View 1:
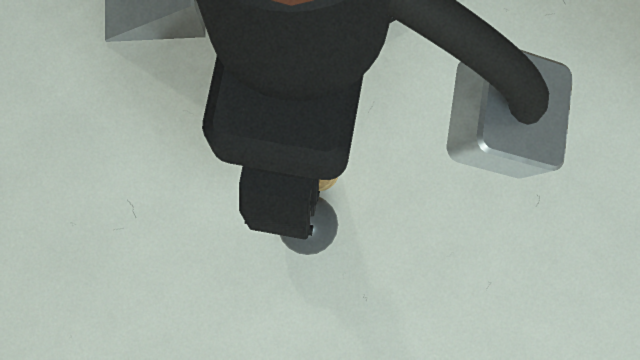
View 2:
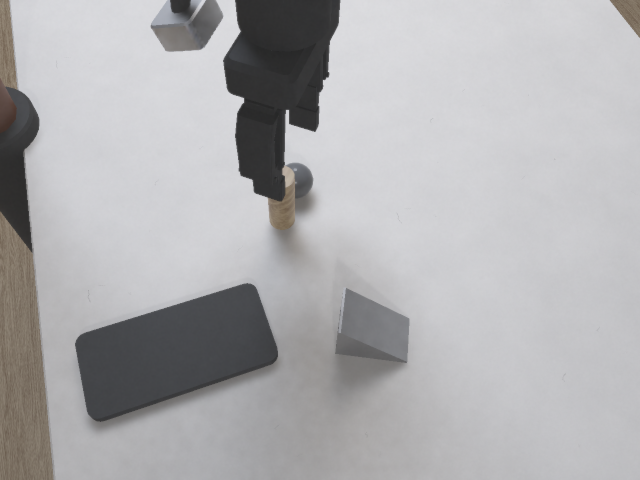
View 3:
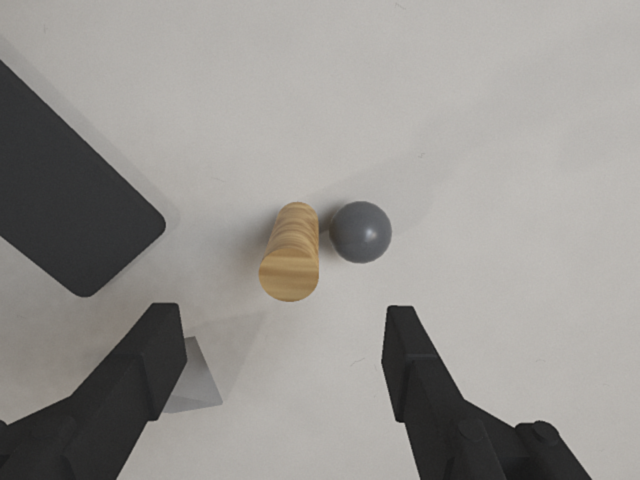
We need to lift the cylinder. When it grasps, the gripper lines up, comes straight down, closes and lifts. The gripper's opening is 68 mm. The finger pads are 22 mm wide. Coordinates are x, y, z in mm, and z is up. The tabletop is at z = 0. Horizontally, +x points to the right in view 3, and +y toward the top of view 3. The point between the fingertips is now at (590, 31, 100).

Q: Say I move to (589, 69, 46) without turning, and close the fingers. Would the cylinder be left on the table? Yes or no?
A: Yes

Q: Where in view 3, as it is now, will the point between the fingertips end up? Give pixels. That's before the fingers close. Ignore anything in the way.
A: (289, 188)

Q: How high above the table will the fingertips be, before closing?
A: 46 mm
